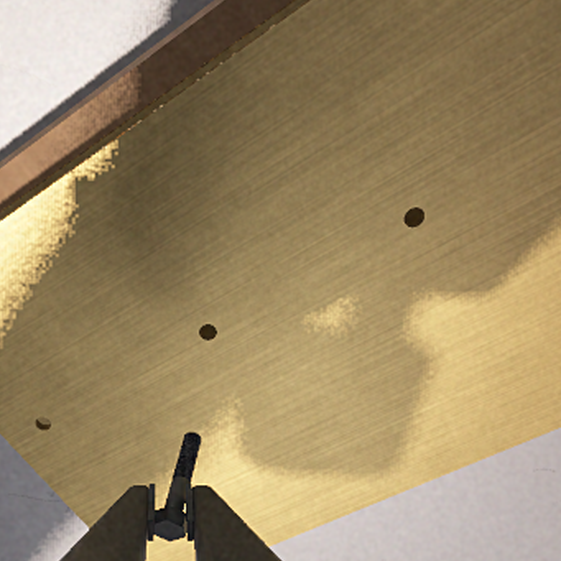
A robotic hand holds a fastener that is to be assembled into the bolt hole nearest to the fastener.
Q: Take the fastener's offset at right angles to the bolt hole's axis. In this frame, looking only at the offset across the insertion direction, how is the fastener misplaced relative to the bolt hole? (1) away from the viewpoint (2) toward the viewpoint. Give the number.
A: 1
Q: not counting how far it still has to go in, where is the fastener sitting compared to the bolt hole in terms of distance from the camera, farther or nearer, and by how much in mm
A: farther, 11 mm
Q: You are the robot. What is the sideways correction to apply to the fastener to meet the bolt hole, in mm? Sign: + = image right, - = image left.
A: +2 mm
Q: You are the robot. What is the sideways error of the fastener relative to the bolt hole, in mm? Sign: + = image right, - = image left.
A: -2 mm
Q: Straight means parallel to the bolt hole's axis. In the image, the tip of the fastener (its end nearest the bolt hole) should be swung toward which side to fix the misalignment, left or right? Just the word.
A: left
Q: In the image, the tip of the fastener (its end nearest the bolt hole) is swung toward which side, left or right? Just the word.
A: right
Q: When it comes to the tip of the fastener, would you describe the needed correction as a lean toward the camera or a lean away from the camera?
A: Away
